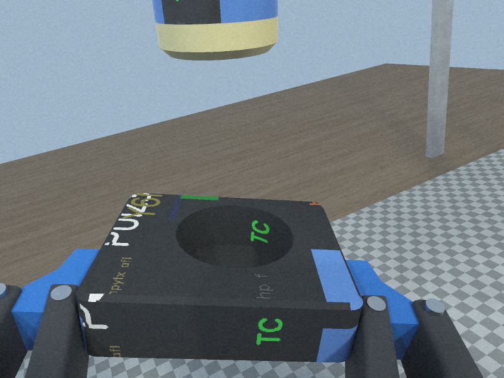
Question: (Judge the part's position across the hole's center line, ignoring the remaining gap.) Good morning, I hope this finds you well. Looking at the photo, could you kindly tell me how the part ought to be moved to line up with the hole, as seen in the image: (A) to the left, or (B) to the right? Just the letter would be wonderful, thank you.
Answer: B

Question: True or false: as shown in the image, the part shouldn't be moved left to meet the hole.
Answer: True

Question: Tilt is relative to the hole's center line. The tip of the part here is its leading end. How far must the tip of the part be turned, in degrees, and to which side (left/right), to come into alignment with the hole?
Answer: 7 degrees, left

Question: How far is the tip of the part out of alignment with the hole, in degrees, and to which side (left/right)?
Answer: 7 degrees, right

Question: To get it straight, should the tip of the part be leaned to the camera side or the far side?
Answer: Lean it 3° to the camera side.

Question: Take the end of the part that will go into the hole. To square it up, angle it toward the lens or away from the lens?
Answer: Toward the lens

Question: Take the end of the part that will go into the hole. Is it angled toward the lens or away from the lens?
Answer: Away from the lens

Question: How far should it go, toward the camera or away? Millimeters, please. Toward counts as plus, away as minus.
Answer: +3 mm
